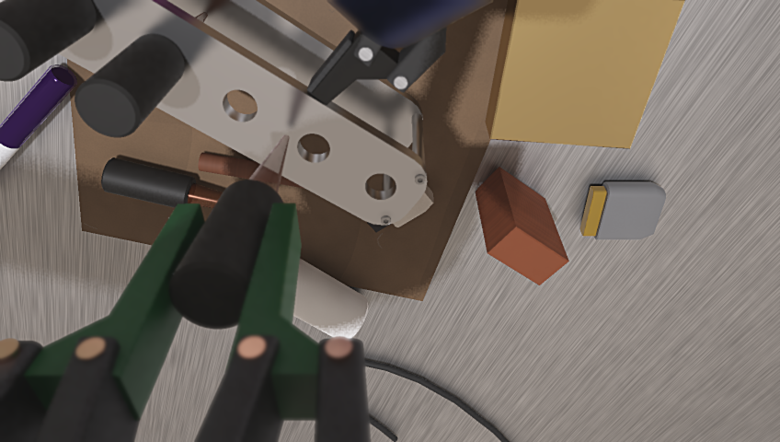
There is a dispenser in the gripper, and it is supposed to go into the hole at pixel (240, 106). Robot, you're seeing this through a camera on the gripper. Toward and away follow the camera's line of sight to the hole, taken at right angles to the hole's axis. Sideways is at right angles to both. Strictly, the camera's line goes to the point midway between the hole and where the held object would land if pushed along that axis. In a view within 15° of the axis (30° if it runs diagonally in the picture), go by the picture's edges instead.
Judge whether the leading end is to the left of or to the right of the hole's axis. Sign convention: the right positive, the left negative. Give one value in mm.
19
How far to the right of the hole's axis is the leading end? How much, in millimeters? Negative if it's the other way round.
19
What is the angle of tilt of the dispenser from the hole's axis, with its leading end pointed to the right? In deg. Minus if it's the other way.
3
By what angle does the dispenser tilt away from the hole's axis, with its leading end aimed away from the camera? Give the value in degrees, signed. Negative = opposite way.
6
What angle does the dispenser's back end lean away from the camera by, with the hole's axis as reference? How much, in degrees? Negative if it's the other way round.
-6
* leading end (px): (286, 137)
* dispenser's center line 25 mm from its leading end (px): (273, 165)
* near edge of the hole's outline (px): (246, 91)
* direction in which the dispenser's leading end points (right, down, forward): [0.00, -0.49, 0.87]
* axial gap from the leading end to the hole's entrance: 5 mm
